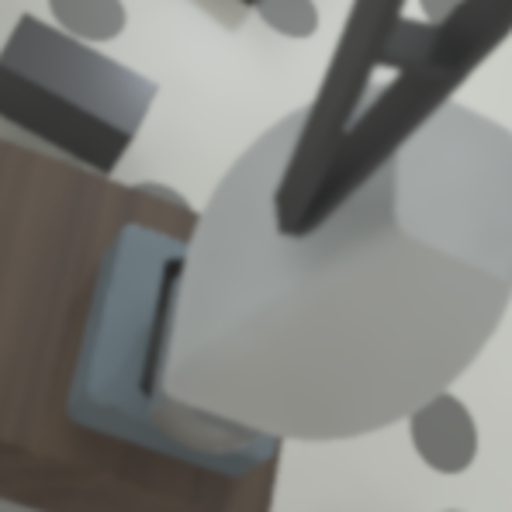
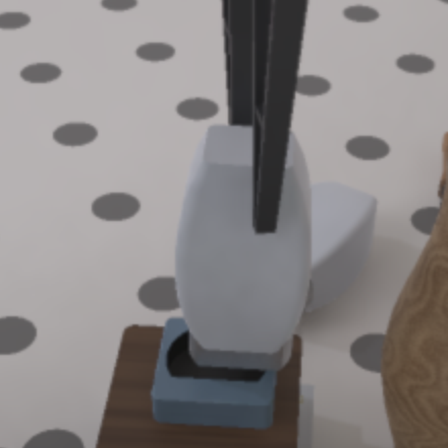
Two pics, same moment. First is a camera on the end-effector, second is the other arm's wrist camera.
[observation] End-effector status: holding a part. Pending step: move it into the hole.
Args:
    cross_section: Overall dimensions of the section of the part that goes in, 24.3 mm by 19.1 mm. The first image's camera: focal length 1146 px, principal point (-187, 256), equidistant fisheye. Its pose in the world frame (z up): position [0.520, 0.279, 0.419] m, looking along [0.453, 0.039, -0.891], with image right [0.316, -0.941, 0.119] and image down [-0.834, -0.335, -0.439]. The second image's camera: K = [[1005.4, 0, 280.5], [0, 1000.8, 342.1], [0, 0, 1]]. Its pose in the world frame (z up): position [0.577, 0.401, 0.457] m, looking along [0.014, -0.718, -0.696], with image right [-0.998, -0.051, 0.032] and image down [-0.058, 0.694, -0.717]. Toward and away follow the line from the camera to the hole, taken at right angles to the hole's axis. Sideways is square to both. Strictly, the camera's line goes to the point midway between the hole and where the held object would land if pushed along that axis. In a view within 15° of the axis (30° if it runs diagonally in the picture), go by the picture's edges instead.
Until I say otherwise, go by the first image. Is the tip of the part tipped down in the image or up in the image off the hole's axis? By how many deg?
Up, 4°
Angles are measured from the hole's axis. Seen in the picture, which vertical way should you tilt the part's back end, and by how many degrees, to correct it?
Up, 4°
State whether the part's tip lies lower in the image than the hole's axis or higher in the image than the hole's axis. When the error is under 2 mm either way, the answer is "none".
Lower
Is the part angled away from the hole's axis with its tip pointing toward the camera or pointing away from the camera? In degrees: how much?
Toward, 1°
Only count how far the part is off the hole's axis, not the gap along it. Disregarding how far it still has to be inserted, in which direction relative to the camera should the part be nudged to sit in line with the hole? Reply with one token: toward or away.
away
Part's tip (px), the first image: (203, 366)
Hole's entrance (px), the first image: (199, 338)
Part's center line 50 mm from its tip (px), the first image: (431, 202)
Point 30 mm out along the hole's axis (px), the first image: (302, 240)
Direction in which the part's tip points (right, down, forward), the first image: [-0.17, 0.40, 0.90]
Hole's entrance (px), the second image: (217, 358)
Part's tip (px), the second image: (240, 349)
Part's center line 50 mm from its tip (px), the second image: (248, 167)
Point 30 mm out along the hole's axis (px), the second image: (215, 262)
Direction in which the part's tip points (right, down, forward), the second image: [-0.06, 0.76, 0.65]
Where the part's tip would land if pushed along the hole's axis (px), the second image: (240, 359)
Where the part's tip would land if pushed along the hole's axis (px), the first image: (193, 374)
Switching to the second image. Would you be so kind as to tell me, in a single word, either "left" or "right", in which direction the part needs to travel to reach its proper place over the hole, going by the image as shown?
left
